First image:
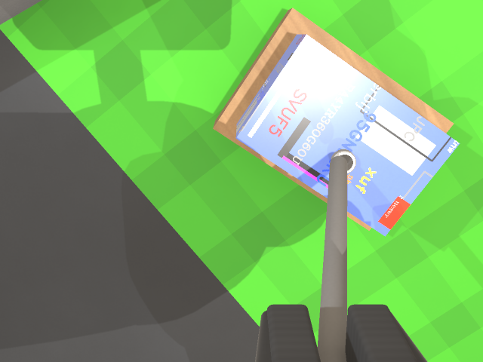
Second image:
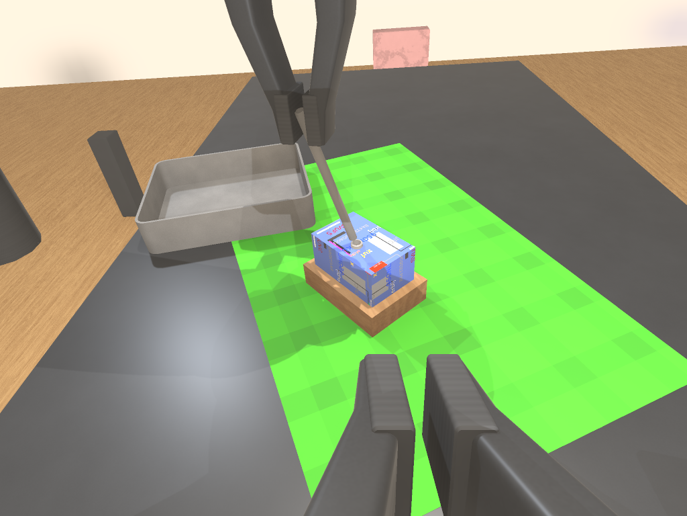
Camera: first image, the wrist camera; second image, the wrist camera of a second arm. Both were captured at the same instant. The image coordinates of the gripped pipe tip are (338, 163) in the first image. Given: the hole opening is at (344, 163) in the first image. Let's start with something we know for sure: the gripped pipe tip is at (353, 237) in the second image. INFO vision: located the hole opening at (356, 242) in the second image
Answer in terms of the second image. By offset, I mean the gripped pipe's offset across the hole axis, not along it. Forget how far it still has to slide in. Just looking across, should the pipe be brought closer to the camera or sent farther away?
closer

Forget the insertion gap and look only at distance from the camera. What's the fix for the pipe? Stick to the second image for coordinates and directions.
Move it toward the camera.

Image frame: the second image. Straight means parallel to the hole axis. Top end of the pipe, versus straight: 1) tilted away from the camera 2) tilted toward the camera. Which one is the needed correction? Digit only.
1

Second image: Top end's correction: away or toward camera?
away

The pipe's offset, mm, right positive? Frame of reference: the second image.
-2.4 mm

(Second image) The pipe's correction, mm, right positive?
2.4 mm

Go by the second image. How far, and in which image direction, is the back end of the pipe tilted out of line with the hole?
14° to the left

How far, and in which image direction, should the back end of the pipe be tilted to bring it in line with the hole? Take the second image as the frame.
14° to the right
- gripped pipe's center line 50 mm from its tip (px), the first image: (335, 247)
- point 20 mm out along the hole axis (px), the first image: (356, 178)
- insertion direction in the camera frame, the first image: [0.00, -0.28, 0.96]
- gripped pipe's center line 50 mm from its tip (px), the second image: (331, 186)
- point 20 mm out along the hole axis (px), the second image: (355, 219)
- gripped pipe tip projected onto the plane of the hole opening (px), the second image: (353, 241)
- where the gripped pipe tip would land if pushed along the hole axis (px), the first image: (336, 161)

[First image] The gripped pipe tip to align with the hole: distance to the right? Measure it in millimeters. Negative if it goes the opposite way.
+2.7

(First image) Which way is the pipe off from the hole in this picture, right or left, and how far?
Left, 2.7 mm

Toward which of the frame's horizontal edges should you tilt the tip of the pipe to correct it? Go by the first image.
Toward the bottom edge

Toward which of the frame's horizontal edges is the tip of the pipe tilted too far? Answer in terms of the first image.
Toward the top edge
